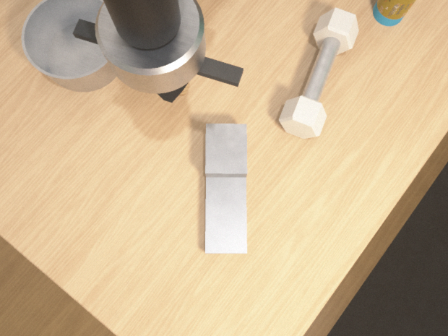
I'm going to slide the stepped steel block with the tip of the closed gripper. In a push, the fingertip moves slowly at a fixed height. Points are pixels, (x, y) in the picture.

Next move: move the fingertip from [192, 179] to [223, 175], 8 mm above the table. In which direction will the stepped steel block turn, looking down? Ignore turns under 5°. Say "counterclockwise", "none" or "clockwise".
clockwise
